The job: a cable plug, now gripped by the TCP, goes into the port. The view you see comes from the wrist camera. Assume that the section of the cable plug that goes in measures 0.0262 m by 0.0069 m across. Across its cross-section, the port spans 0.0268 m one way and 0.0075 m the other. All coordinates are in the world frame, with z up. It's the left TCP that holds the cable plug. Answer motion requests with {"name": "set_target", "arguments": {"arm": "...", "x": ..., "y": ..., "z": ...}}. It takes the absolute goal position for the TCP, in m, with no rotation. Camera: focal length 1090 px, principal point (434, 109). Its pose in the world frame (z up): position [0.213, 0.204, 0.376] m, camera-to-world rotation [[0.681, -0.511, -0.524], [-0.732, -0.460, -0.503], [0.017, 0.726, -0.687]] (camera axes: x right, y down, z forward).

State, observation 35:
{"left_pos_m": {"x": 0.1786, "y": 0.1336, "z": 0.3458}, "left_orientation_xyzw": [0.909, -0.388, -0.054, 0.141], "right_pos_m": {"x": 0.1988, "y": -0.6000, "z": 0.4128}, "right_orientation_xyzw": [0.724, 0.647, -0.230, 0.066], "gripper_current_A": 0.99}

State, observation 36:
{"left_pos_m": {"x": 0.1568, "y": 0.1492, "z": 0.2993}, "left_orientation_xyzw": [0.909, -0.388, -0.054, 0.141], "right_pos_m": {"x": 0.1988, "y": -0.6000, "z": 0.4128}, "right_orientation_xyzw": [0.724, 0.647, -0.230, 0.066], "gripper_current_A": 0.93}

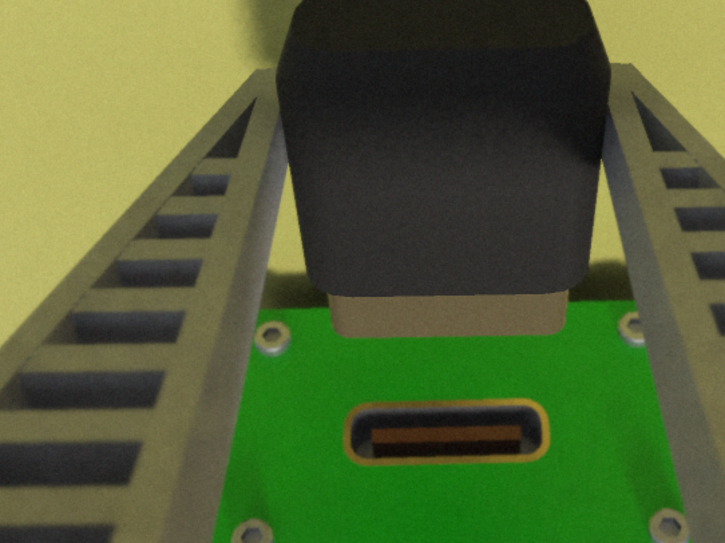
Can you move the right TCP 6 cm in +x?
{"name": "set_target", "arguments": {"arm": "right", "x": 0.2588, "y": -0.6000, "z": 0.4128}}
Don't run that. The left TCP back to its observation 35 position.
{"name": "set_target", "arguments": {"arm": "left", "x": 0.1786, "y": 0.1336, "z": 0.3458}}
